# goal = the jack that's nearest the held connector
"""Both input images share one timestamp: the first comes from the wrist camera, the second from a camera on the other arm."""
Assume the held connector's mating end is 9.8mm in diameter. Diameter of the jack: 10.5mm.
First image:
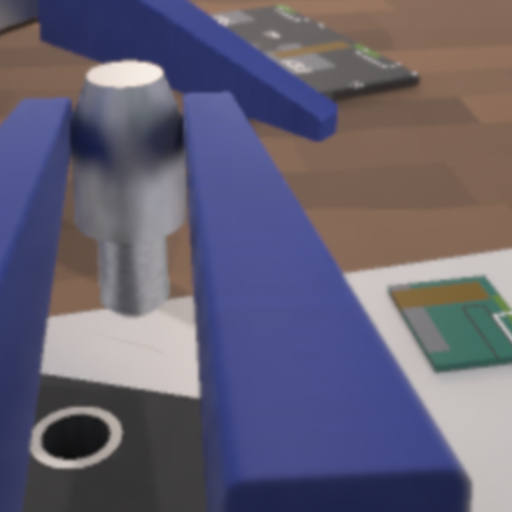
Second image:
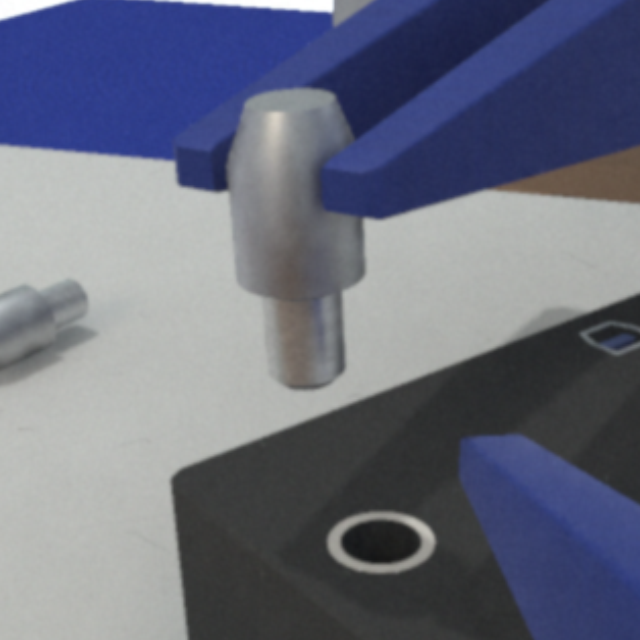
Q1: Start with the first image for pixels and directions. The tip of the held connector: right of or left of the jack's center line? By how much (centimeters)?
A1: Right, 1.0 cm
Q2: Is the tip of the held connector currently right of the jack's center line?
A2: Yes
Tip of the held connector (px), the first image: x=134, y=304
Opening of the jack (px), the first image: x=75, y=436
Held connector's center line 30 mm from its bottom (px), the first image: x=126, y=109
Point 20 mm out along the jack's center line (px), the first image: x=66, y=318
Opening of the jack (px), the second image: x=380, y=541
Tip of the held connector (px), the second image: x=307, y=378
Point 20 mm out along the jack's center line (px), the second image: x=377, y=403
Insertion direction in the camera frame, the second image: [0.07, 0.89, 0.44]
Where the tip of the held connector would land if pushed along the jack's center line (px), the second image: x=314, y=521
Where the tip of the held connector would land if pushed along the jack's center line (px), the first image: x=141, y=429
